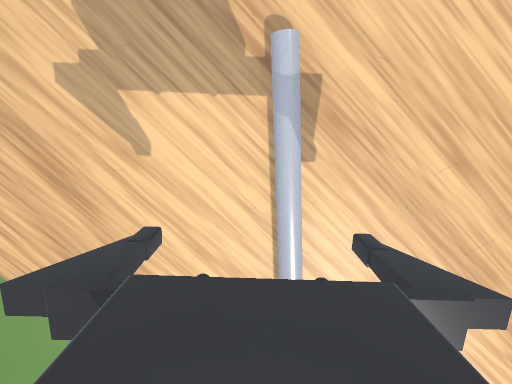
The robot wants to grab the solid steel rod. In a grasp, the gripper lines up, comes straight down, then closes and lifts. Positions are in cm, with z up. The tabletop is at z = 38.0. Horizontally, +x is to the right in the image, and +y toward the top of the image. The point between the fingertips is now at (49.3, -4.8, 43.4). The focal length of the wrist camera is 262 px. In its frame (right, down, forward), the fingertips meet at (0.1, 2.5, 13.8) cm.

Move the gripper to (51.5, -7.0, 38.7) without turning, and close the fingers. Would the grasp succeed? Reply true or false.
true

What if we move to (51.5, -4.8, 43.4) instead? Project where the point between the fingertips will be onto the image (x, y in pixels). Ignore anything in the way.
(298, 238)

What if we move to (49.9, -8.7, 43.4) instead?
(267, 304)

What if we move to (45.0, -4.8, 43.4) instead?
(176, 238)

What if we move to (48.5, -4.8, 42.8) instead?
(243, 234)
